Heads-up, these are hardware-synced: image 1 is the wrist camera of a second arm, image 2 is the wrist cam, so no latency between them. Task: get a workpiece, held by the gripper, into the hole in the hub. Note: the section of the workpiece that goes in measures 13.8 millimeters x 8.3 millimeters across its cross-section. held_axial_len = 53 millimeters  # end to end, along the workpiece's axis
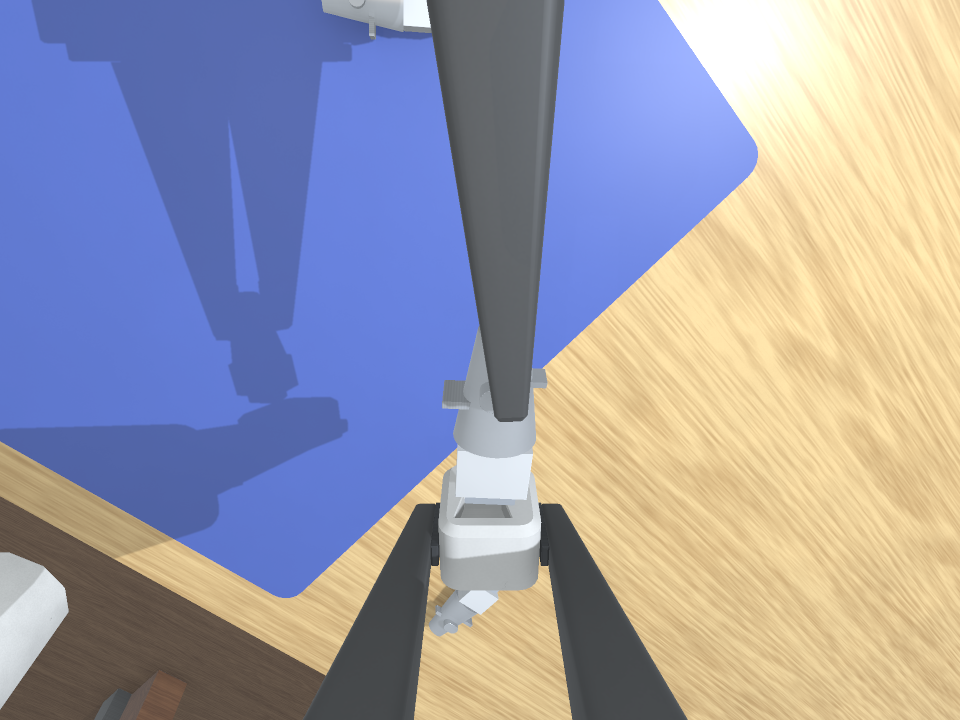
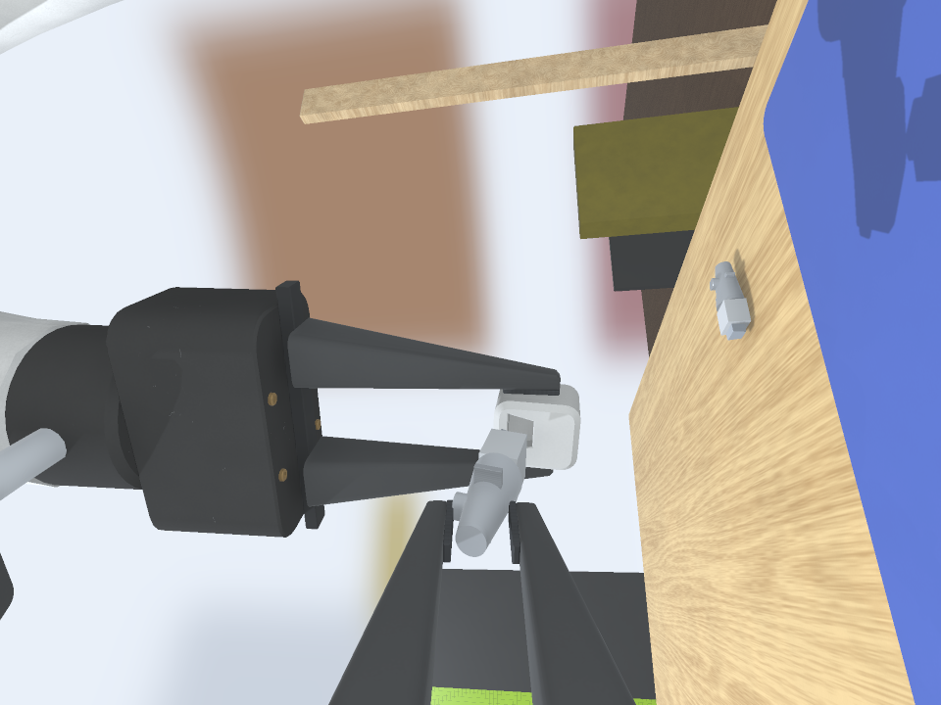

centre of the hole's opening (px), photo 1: (482, 505)
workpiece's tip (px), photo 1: (489, 493)
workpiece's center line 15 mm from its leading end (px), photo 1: (492, 453)
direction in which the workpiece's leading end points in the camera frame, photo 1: [-0.05, 0.84, 0.54]
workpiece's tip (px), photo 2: (511, 445)
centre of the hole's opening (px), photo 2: (520, 433)
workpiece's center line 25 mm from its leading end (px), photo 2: (494, 484)
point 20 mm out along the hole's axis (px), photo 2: (516, 461)
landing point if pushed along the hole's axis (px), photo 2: (513, 436)
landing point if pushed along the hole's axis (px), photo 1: (489, 511)
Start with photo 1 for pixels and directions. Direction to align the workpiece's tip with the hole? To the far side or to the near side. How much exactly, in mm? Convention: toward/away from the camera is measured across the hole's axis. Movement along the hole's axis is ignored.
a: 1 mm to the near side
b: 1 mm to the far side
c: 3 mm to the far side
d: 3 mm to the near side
c
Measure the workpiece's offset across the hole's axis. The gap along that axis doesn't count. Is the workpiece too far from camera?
No
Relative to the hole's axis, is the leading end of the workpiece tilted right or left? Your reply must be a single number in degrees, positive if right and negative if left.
-3
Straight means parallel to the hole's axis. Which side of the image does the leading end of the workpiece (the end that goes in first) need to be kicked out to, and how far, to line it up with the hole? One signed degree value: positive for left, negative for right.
-3°
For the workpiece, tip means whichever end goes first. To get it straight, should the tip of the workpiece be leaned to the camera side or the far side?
Lean it 8° to the camera side.
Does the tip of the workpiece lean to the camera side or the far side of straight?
It leans to the far side, by 8°.
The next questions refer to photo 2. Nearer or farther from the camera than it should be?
farther
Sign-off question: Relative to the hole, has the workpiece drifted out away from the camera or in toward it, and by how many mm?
Out away from the camera, 2 mm
